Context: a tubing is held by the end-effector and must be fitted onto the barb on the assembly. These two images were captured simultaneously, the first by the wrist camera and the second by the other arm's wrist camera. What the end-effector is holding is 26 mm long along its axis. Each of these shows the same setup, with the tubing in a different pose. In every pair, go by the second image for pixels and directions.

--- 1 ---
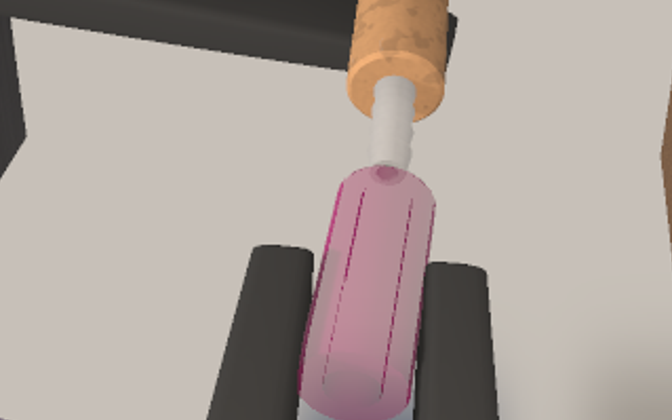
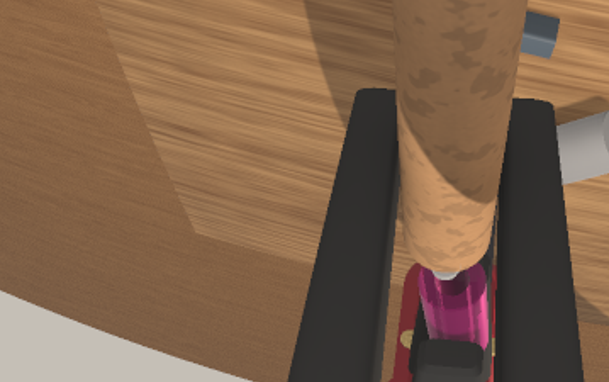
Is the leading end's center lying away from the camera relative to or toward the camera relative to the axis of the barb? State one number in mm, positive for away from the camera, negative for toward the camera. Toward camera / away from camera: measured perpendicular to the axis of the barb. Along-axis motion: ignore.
0.1

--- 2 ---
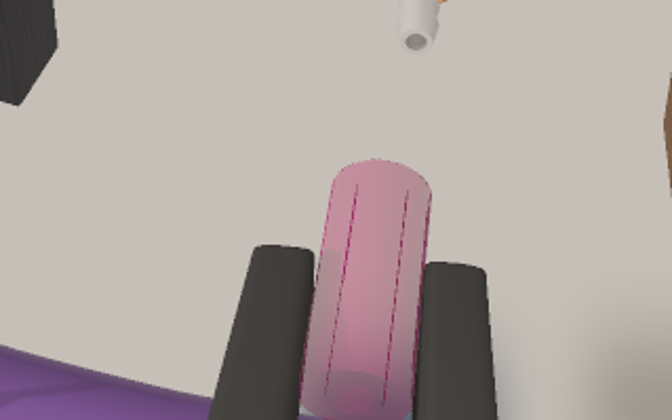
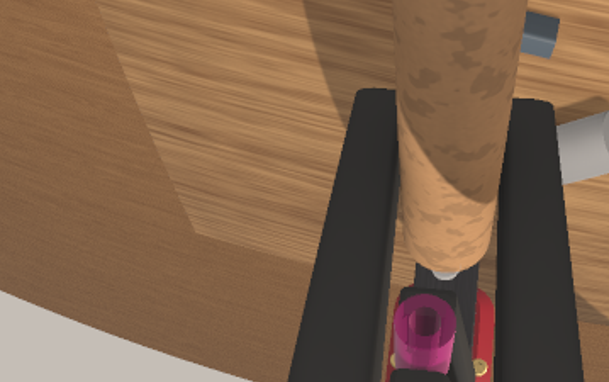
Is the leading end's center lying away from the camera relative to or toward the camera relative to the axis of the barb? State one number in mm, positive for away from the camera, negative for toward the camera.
-2.2

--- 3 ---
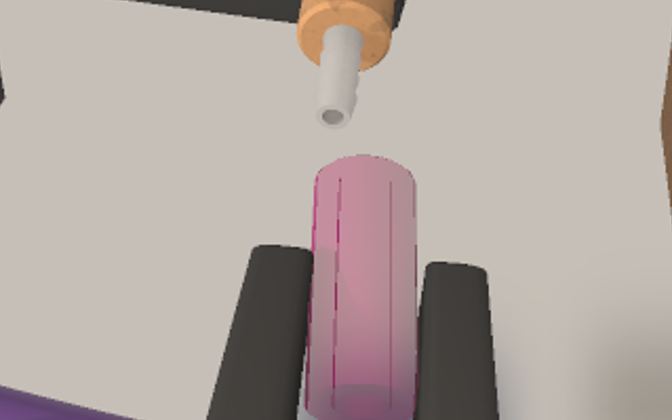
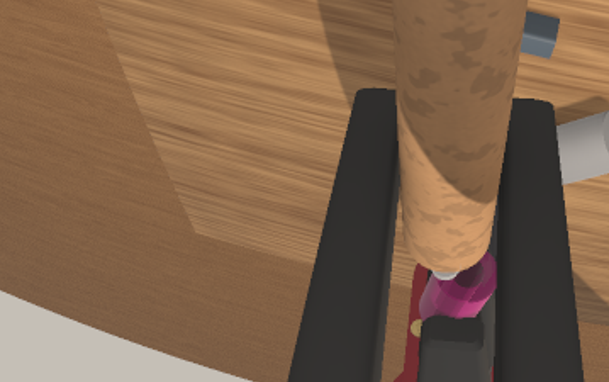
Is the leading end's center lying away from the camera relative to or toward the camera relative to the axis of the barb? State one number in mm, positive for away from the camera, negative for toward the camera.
4.6
